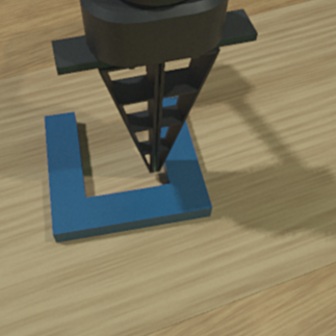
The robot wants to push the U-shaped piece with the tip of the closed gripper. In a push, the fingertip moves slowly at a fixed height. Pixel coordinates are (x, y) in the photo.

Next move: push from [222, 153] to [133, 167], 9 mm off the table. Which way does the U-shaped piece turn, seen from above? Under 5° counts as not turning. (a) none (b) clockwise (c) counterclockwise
a
